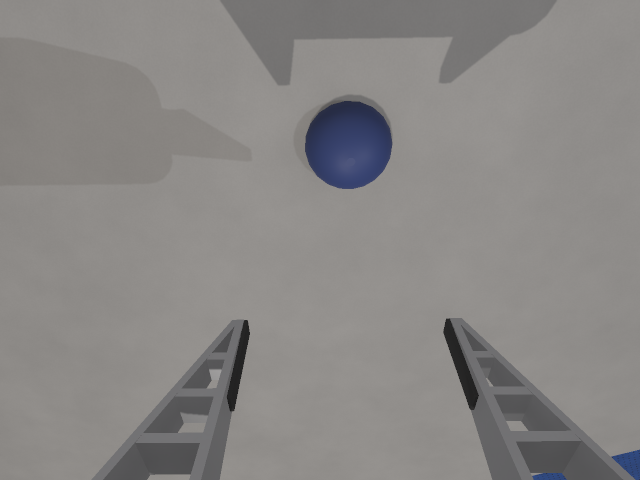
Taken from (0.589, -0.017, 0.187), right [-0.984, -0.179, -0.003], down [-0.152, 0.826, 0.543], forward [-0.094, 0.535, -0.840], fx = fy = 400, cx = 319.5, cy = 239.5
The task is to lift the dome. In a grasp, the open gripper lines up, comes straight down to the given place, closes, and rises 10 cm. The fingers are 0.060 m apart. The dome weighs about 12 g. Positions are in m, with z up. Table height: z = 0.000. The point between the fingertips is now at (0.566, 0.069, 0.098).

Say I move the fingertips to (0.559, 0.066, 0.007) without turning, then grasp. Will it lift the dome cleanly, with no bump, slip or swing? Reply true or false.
false
